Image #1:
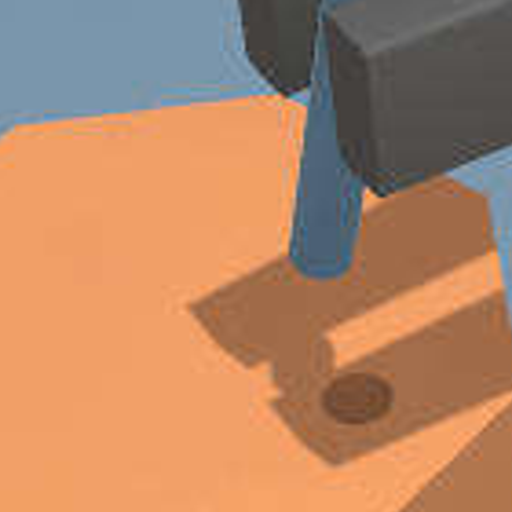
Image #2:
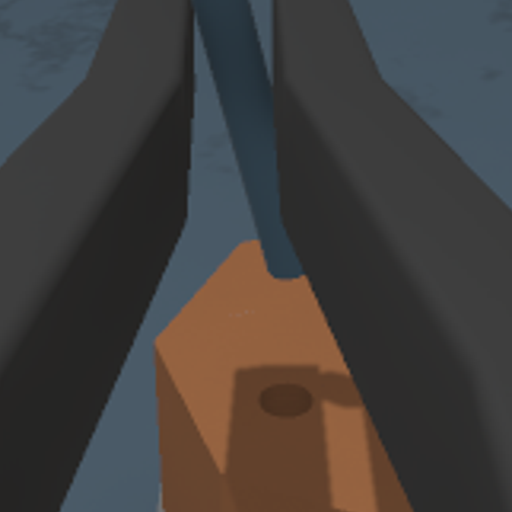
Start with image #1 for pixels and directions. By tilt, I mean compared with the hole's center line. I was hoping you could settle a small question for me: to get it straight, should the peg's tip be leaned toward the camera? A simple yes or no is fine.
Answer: Yes
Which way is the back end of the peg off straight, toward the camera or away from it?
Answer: Toward the camera, by 10°.
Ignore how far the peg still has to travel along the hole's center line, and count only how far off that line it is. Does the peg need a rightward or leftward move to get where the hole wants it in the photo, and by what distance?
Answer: Rightward, 1.7 mm
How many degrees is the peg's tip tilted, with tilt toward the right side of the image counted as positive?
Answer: -10°
